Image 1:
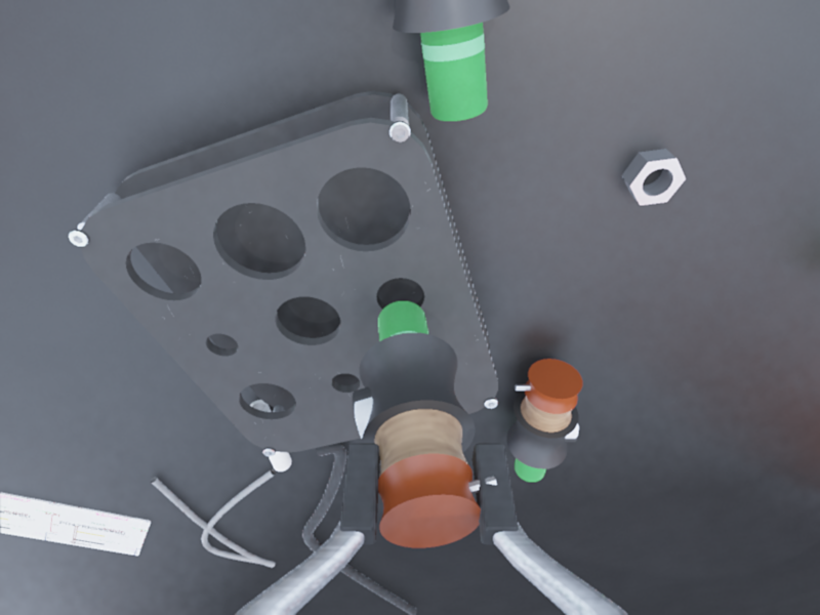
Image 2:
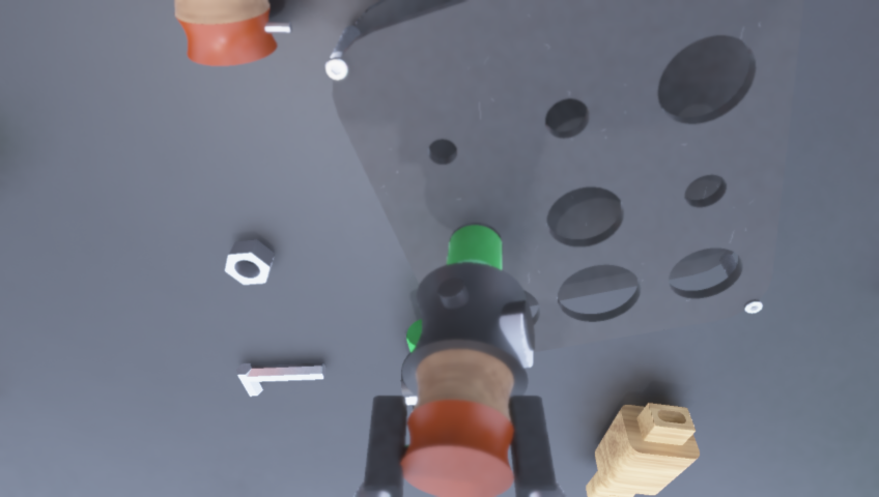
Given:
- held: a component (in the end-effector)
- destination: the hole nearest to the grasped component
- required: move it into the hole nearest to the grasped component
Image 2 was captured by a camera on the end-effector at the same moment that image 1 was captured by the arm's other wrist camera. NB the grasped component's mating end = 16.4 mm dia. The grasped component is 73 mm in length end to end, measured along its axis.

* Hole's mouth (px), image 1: (400, 297)
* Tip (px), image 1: (401, 318)
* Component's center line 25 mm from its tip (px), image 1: (409, 371)
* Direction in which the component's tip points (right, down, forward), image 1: [-0.11, -0.62, 0.77]
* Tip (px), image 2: (475, 244)
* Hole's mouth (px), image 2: (475, 242)
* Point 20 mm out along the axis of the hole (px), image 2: (476, 286)
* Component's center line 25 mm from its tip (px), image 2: (470, 304)
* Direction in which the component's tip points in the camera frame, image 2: [0.11, -0.66, 0.74]
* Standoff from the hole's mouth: 0.0062 m
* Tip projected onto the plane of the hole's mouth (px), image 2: (475, 232)
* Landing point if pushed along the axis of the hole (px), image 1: (401, 307)
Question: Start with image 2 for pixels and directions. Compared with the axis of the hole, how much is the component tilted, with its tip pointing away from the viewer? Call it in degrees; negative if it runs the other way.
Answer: -1
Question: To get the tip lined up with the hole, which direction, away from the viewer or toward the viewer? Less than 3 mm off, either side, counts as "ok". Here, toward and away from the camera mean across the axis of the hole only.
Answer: Away
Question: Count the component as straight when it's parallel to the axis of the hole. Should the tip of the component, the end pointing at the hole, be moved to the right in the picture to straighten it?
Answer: No
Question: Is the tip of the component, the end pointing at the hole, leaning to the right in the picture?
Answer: Yes
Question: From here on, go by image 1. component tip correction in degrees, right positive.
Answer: 5
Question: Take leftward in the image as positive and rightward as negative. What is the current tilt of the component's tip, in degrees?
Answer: 5°
